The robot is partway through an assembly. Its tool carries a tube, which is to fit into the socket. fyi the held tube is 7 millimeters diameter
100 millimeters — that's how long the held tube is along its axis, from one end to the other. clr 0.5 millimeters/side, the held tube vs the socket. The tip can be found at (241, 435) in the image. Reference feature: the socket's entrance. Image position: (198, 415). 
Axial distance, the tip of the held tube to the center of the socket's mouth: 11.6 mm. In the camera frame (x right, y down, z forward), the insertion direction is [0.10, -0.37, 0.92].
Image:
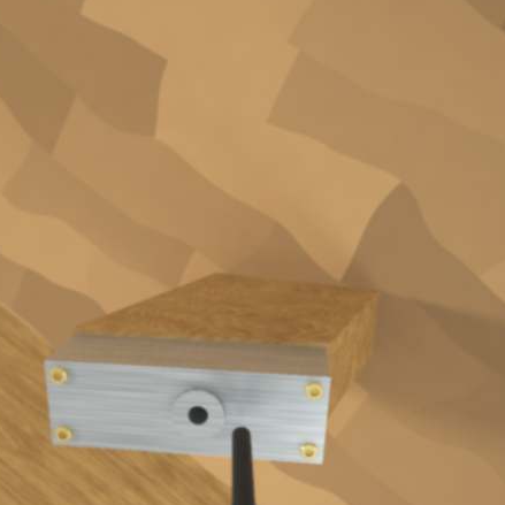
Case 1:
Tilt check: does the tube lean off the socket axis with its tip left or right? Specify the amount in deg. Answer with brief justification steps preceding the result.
Tip at (241, 435)
30 mm back along its center line: (242, 477)
If it were straight, that would be at (234, 477)
The difference has a component of 8.4 px right
At about 3.19 px/mm, that's 8.4 / 3.19 = 2.6 mm
Its tail end leans asin(2.6 / 30) = 5° that way, so its tip points left
Final answer: Left, 5°
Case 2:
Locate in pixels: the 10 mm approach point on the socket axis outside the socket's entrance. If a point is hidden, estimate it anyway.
(194, 426)
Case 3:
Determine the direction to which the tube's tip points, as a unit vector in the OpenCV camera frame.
[0.02, -0.38, 0.93]
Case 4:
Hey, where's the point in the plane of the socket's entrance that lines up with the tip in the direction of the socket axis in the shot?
(243, 421)
